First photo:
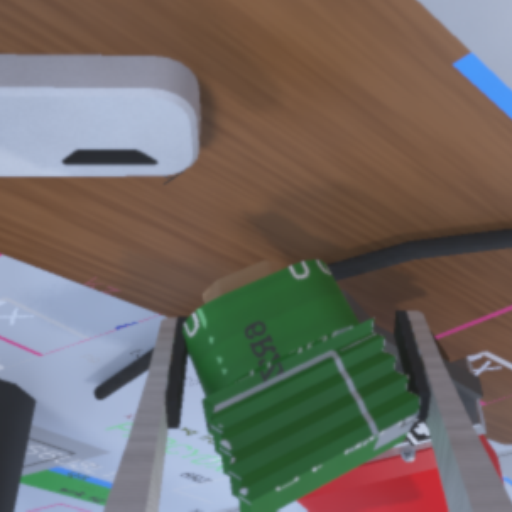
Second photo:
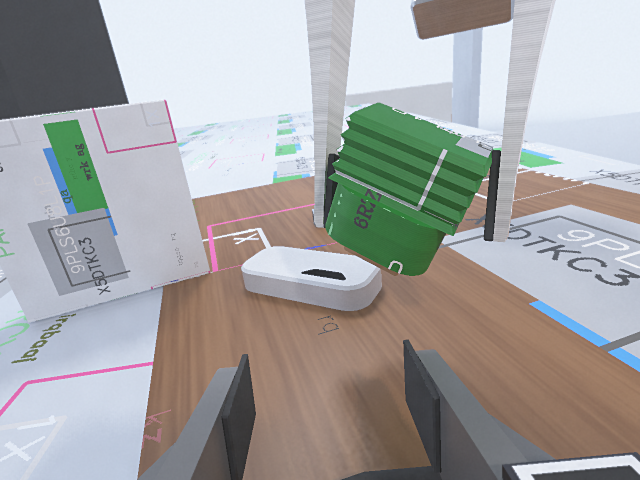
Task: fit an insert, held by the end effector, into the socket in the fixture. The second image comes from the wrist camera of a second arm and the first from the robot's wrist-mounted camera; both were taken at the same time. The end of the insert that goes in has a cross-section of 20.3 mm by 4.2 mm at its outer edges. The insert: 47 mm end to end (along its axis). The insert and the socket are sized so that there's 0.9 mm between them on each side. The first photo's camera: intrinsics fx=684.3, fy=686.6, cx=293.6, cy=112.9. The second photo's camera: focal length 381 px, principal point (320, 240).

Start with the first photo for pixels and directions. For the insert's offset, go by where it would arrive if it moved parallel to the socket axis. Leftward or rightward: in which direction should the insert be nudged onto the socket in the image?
Leftward
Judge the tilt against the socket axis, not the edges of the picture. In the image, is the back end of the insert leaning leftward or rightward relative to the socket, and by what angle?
Rightward, 24°
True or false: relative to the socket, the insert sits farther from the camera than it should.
True
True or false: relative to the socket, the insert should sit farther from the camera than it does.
False
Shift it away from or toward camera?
Toward
